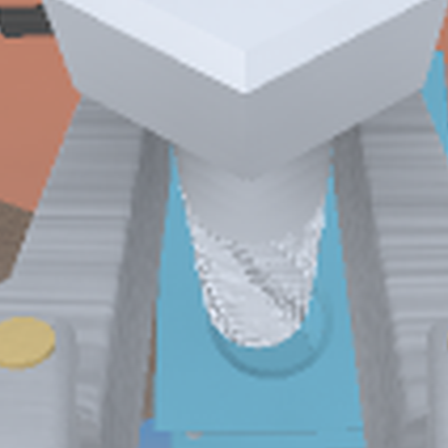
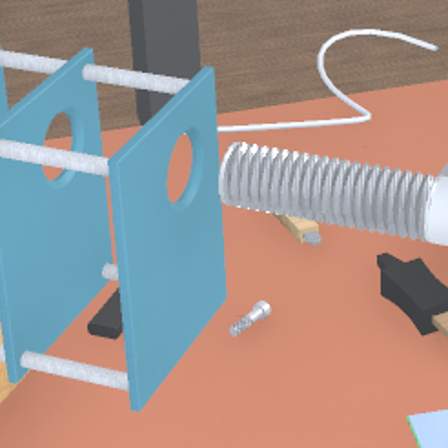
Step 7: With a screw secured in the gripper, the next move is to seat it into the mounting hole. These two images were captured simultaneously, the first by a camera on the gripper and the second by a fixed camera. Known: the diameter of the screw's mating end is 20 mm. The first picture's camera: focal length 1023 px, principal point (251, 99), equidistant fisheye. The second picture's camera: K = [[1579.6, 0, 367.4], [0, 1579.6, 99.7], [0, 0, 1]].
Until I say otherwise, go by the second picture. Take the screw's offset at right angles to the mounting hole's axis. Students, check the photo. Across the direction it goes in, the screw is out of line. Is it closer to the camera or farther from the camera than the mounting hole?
Farther

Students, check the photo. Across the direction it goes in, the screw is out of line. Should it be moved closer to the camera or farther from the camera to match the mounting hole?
Closer

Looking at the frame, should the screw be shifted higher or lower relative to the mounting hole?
Lower

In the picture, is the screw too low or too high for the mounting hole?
It's too high in the picture.
